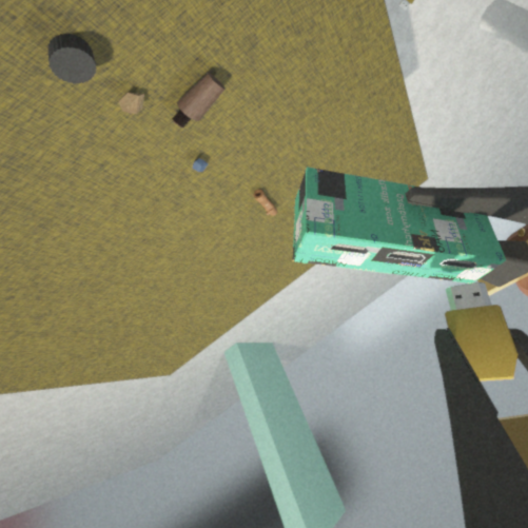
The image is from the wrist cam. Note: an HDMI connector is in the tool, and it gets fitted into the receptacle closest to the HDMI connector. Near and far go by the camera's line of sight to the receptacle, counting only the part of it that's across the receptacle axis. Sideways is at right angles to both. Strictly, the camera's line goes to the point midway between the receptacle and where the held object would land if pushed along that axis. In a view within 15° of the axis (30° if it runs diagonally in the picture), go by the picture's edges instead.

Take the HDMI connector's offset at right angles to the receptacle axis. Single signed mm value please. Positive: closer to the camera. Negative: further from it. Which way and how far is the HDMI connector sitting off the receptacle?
1.7
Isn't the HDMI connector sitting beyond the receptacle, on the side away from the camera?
No
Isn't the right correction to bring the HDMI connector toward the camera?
No
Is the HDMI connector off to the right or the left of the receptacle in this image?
The left
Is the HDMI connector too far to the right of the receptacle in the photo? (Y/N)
N
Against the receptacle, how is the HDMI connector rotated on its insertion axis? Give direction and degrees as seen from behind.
Anticlockwise 39.7°
